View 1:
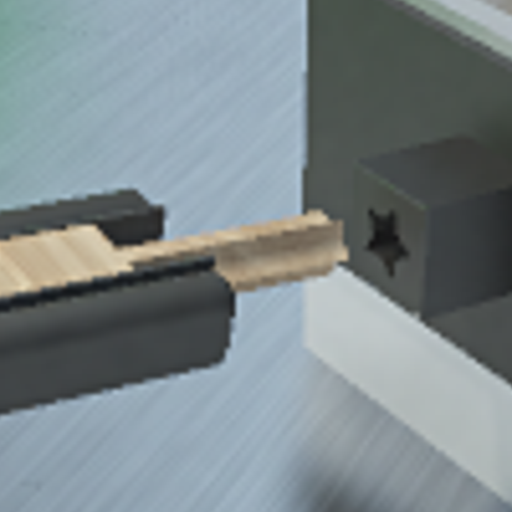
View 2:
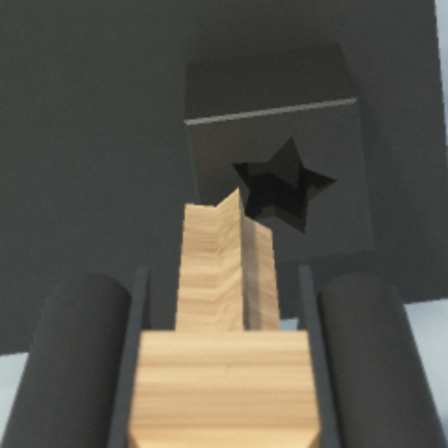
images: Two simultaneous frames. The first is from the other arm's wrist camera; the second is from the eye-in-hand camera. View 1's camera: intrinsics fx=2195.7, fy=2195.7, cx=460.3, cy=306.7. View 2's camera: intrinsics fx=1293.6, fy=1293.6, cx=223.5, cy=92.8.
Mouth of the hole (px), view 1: (386, 240)
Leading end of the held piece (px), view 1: (332, 242)
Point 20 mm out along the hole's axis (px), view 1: (270, 272)
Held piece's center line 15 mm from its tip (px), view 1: (245, 259)
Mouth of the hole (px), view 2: (281, 187)
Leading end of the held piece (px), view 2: (223, 230)
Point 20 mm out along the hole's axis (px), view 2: (292, 271)
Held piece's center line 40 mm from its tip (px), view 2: (223, 425)
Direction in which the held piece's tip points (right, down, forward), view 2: [0.00, -0.27, 0.96]
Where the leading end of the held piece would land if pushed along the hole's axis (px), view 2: (223, 210)
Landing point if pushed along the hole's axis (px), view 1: (360, 234)

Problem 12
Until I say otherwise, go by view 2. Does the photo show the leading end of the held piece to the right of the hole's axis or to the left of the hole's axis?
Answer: Left

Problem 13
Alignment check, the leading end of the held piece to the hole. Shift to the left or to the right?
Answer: Right

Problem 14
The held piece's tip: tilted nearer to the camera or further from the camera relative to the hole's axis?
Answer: Further

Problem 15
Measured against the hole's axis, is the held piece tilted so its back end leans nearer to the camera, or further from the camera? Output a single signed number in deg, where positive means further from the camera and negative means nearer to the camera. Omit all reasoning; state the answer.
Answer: -3

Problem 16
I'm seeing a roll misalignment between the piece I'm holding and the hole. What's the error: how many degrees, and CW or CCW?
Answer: 8° CW

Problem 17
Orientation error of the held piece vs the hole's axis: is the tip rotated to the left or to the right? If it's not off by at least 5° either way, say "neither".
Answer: neither

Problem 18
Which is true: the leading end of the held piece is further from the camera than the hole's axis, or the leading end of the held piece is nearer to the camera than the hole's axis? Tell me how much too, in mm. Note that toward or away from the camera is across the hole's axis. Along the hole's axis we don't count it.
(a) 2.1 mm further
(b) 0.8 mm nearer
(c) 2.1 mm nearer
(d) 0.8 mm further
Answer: a

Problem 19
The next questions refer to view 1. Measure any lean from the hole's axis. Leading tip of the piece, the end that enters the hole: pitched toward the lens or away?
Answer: Away

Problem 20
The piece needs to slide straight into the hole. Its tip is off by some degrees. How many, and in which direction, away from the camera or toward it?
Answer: 2 degrees, away from the camera.
